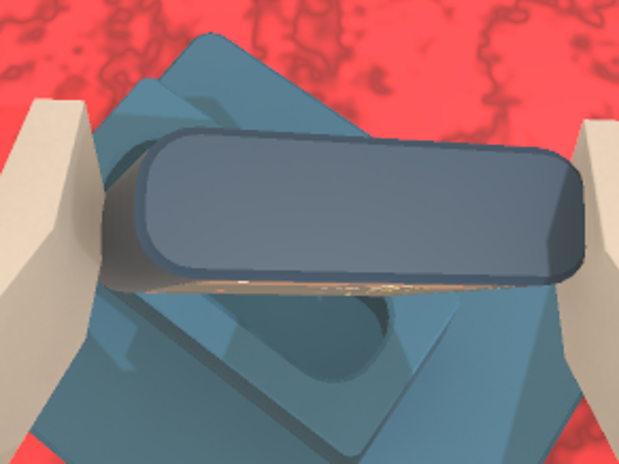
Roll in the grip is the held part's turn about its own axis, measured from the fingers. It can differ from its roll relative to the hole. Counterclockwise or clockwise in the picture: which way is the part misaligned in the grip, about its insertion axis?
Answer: counterclockwise
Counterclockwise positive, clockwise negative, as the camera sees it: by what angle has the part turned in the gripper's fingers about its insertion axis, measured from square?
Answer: 1.9°
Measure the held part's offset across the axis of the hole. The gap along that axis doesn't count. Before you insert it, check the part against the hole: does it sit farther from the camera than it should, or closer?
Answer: Closer
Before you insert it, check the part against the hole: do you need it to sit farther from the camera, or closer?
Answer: Farther
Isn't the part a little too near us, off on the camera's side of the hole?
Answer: Yes
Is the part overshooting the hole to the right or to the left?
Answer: right
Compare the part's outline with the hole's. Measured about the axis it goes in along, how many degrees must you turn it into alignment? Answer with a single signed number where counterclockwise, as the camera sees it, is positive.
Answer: -37.6 degrees
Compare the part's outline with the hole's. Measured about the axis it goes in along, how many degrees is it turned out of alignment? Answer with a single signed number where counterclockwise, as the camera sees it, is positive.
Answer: +37.6 degrees
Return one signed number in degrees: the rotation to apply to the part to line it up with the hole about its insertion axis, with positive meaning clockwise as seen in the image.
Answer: 37.6
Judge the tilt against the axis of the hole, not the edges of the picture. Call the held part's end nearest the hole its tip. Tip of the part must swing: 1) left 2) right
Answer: 2
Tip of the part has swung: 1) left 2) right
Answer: 1
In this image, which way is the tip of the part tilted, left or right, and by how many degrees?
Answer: Left, 14.0 degrees
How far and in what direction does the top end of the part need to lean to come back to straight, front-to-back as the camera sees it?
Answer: 15.3° away from the camera
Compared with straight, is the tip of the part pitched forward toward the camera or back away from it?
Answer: The tip is pitched back away from the camera.
